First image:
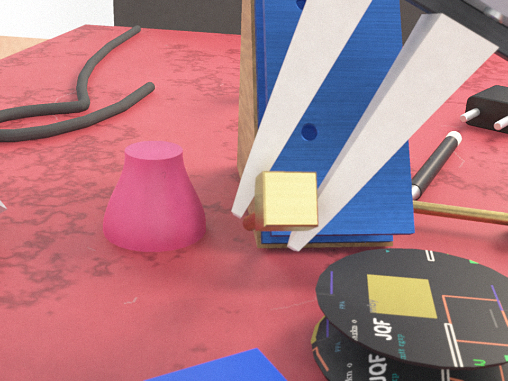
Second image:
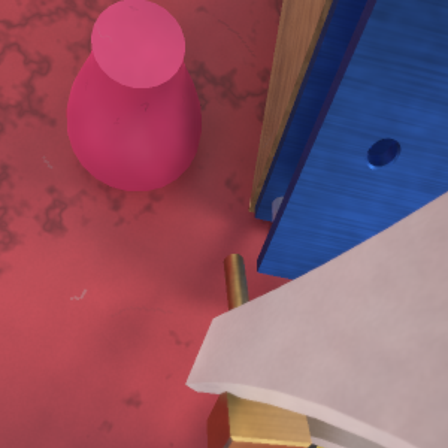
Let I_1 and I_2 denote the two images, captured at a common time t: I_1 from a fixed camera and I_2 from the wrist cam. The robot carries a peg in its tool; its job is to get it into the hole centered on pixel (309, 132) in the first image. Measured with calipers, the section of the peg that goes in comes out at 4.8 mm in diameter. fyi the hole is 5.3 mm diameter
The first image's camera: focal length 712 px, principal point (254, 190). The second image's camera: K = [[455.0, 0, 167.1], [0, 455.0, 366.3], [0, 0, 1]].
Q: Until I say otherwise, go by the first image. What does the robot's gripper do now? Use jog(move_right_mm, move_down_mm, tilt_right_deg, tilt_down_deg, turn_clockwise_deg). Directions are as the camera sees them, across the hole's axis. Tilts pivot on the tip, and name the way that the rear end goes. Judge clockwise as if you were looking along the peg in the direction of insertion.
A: jog(19.8, -30.7, -5, -1, 0)
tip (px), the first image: (249, 223)
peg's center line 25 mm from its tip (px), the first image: (267, 212)
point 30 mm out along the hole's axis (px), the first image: (329, 105)
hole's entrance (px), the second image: (382, 154)
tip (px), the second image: (233, 260)
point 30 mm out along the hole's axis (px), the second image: (422, 253)
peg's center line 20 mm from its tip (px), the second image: (241, 324)
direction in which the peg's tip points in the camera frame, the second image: [0.00, -0.81, 0.59]
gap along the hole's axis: 1.9 mm
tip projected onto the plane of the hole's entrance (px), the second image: (233, 255)
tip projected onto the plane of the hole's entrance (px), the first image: (249, 224)
